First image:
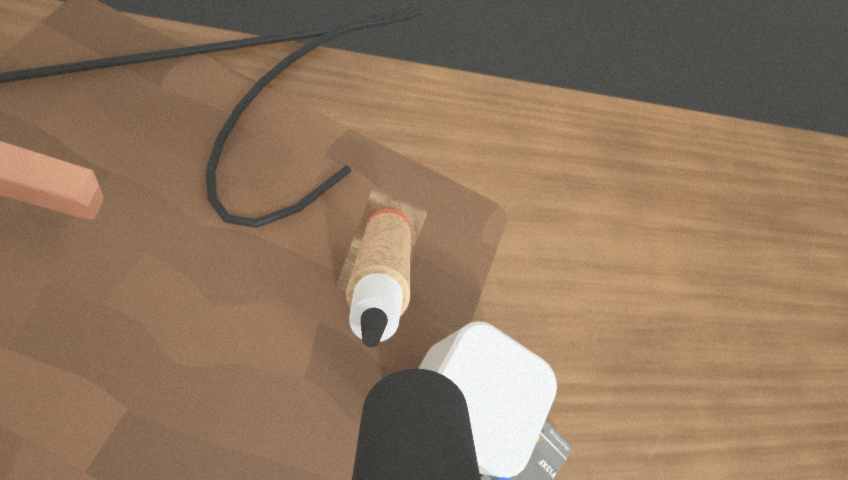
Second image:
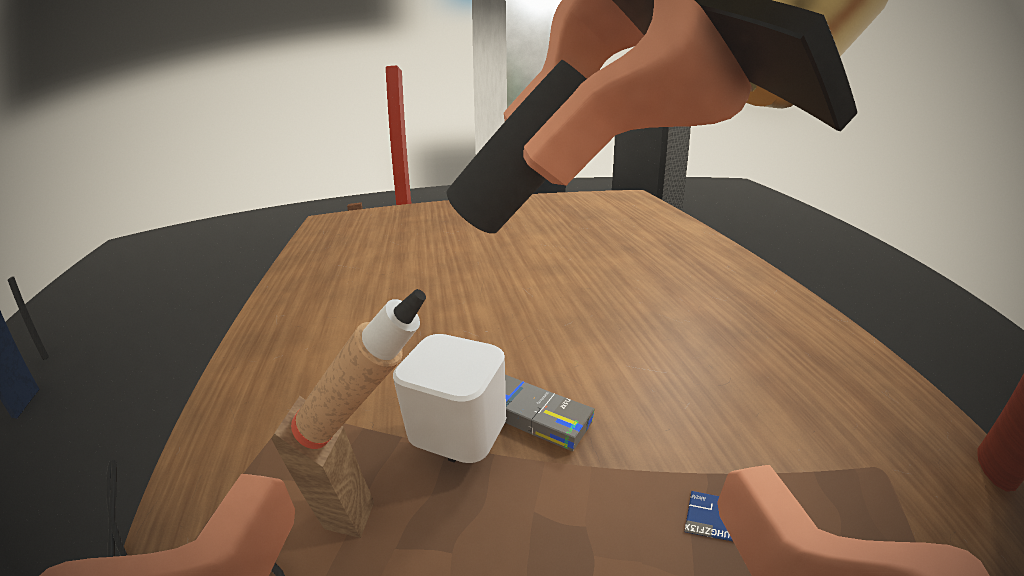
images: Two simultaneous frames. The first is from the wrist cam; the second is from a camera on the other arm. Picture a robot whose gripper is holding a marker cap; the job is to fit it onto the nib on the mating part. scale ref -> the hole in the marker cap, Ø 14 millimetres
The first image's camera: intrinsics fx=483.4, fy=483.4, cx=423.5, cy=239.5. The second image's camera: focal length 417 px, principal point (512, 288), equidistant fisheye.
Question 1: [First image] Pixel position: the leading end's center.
(415, 413)
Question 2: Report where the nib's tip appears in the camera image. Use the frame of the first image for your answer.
(370, 339)
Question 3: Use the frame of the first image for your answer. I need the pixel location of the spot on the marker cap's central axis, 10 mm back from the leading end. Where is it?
(415, 457)
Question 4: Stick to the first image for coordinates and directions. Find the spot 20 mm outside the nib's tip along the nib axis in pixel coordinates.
(361, 395)
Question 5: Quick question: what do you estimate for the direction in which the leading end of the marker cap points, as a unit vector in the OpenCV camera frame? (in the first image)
[-0.03, -0.29, 0.96]
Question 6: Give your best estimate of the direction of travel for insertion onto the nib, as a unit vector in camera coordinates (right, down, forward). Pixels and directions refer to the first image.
[-0.03, -0.29, 0.96]
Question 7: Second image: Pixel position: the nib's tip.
(420, 294)
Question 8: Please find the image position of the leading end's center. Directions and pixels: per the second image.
(472, 210)
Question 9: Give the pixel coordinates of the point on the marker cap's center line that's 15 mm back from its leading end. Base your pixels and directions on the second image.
(508, 169)
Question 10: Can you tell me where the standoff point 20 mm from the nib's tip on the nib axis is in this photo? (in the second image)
(463, 244)
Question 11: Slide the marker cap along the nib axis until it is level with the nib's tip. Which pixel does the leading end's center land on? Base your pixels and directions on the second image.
(419, 273)
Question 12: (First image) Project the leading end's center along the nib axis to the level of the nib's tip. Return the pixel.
(414, 339)
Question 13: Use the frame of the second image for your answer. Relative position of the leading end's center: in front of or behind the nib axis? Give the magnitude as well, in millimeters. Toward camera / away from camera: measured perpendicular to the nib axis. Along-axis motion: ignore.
8.4 mm behind
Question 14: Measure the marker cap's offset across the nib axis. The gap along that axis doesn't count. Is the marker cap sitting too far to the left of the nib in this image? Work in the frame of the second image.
Yes
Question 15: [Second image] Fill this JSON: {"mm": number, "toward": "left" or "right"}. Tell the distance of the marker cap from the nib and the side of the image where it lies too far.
{"mm": 4.0, "toward": "left"}
